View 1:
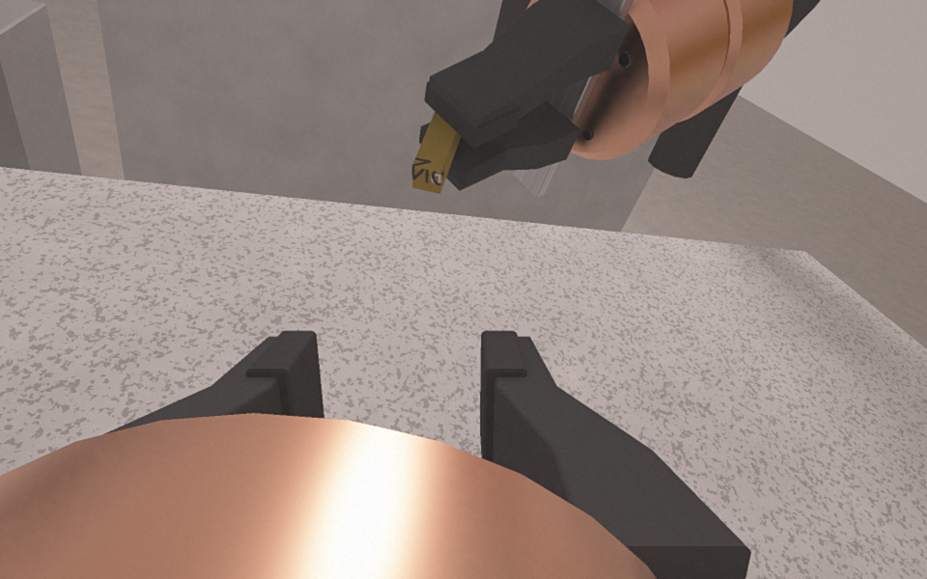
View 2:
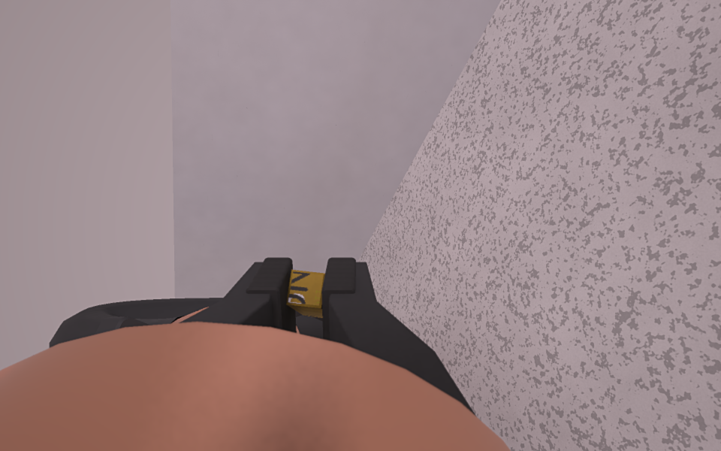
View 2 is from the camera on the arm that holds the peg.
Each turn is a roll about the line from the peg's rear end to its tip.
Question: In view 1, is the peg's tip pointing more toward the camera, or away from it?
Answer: toward
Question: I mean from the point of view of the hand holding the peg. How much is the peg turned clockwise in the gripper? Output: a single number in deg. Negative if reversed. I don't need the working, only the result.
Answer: 6
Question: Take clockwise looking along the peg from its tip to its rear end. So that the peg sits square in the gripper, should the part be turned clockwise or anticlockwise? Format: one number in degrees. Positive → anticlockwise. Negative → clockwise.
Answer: -6
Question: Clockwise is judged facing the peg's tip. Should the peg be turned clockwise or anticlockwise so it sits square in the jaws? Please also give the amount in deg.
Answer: 6 degrees clockwise
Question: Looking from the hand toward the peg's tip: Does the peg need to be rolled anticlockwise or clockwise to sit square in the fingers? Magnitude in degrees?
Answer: 6 degrees anticlockwise
